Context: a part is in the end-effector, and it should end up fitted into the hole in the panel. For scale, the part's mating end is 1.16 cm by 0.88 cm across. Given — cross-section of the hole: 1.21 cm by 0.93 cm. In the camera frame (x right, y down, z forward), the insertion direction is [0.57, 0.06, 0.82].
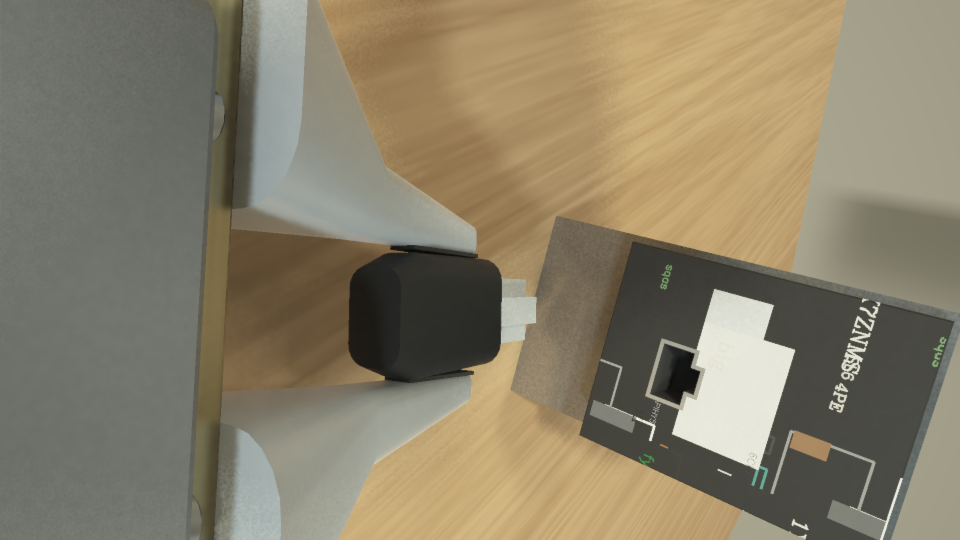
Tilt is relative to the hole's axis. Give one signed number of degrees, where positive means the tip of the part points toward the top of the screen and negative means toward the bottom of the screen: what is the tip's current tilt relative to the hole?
3
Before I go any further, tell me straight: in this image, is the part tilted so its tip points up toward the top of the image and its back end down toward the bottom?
Yes
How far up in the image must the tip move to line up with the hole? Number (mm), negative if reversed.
-16.0
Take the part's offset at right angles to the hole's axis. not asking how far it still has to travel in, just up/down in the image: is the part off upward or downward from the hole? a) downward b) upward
b
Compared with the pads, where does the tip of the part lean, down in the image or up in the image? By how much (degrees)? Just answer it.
Up, 2 degrees
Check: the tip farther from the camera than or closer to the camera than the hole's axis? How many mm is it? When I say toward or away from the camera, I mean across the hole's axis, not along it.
Farther, 18.5 mm
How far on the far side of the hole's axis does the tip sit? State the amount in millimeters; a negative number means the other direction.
18.5
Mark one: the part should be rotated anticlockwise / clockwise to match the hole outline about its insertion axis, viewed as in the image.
clockwise
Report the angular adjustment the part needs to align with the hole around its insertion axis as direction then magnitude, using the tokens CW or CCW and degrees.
CW 15
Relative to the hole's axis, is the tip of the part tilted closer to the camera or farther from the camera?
Farther
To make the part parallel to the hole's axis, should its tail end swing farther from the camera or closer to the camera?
Farther
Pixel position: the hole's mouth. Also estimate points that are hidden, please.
(672, 374)
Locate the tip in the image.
(510, 308)
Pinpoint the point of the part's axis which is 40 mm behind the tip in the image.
(387, 316)
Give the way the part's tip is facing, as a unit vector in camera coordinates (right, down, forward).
[0.47, 0.03, 0.88]
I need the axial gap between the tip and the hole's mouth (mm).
35.8 mm
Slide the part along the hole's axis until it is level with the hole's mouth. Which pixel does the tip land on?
(588, 310)
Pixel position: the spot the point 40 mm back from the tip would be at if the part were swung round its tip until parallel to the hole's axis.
(364, 305)
